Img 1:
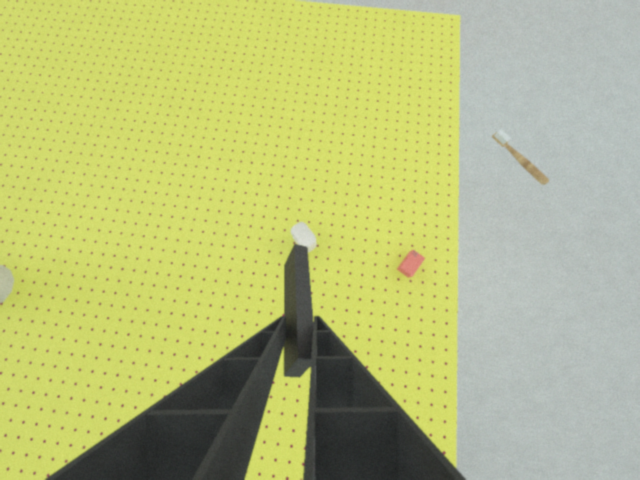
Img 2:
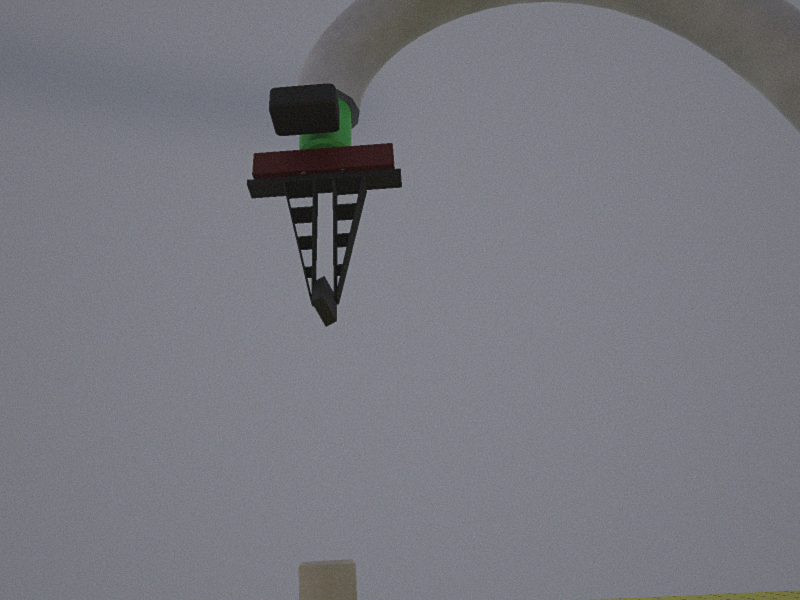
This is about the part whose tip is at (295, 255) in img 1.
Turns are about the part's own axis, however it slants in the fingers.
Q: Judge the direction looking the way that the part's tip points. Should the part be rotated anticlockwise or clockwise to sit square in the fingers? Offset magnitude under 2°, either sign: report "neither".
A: Anticlockwise
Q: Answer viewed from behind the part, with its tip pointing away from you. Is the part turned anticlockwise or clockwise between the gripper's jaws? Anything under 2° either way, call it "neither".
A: Clockwise
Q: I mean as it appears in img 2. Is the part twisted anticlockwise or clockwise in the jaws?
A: Anticlockwise
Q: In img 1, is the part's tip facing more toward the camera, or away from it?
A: Away
